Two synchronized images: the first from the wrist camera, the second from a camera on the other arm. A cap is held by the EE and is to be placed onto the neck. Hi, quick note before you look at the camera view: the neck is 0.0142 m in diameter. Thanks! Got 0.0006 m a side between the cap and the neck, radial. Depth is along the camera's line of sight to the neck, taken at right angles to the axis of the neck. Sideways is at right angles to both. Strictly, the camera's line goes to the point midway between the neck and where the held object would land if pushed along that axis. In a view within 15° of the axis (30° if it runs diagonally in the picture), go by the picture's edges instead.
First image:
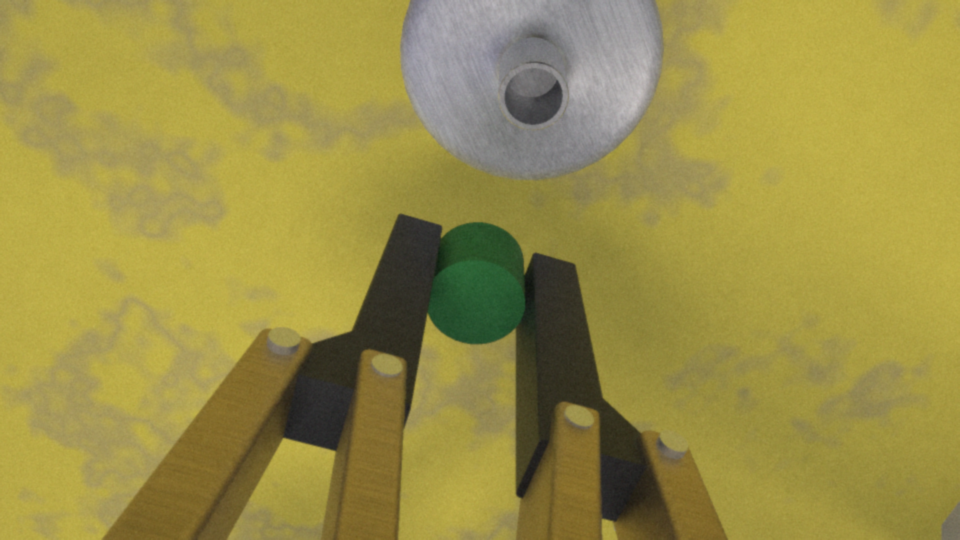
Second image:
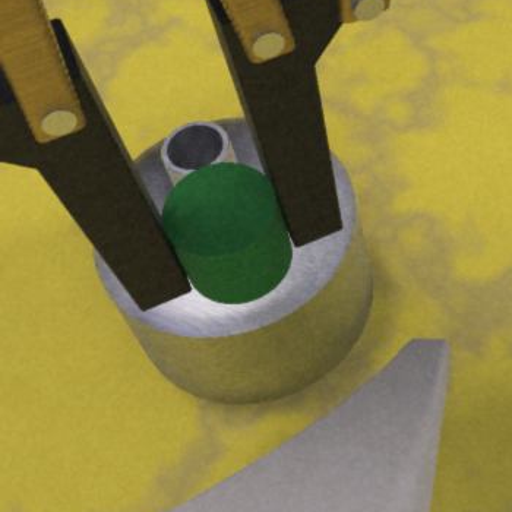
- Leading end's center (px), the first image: (478, 262)
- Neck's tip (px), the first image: (533, 96)
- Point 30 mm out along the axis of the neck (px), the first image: (537, 153)
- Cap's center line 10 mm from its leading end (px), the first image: (476, 286)
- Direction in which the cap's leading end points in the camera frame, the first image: [0.03, -0.50, 0.87]
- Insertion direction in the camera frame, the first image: [0.03, -0.50, 0.87]
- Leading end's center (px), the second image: (240, 258)
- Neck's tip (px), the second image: (195, 147)
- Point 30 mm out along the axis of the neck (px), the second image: (153, 46)
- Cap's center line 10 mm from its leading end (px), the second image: (227, 229)
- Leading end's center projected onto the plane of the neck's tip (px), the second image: (248, 280)
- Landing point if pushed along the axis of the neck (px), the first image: (479, 245)

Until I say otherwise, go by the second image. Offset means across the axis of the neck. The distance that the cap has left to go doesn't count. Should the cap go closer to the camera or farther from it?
Farther

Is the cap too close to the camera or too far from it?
Too close

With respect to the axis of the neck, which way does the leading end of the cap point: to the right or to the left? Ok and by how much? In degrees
0°

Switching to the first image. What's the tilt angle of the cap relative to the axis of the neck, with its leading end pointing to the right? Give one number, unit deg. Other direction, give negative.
0
